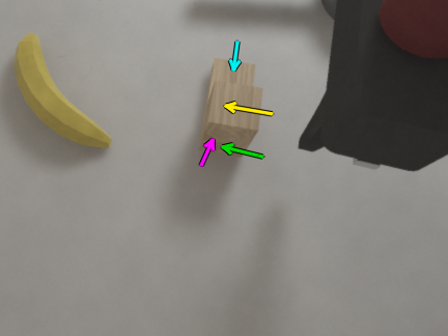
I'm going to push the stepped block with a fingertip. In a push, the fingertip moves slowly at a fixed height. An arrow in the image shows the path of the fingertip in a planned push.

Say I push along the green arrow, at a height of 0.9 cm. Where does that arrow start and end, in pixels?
From (262, 156) to (223, 147)

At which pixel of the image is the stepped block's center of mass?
(229, 111)

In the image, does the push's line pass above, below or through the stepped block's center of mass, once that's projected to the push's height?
Below it

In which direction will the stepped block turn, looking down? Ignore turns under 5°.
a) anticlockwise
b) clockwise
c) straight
b
